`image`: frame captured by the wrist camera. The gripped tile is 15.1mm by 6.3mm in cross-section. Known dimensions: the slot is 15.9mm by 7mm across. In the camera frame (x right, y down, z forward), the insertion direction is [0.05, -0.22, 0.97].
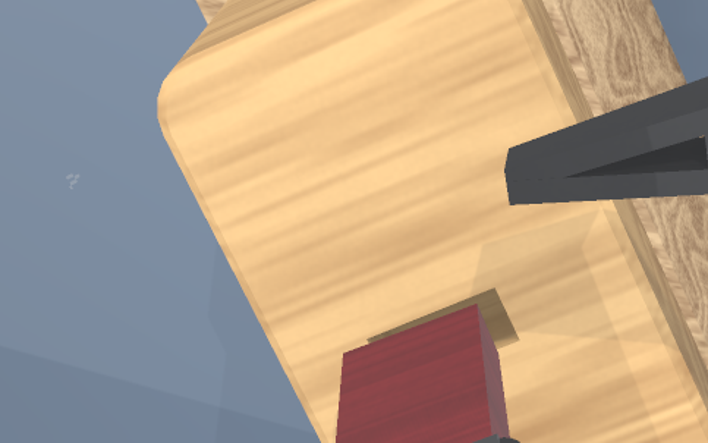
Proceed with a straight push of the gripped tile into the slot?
Not yet. Swing the gripped tile's back end 3° to the left, pivoting on its leading end. Twist it 3° anticlockwise, as seen from its back end. Move the gripped tile 2.3 mm to the right and 3.6 mm further from the camera. Then push it straight in.

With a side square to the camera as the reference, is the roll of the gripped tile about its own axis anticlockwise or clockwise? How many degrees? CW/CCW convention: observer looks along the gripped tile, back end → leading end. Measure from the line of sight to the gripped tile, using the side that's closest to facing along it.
Anticlockwise, 21°
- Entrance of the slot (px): [443, 339]
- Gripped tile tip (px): [420, 352]
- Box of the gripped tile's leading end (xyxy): [343, 302, 498, 401]
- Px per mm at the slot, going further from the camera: 8.1
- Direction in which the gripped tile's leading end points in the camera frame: [0.00, -0.25, 0.97]
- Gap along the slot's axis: 10.5 mm
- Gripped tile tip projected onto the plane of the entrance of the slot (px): [424, 308]
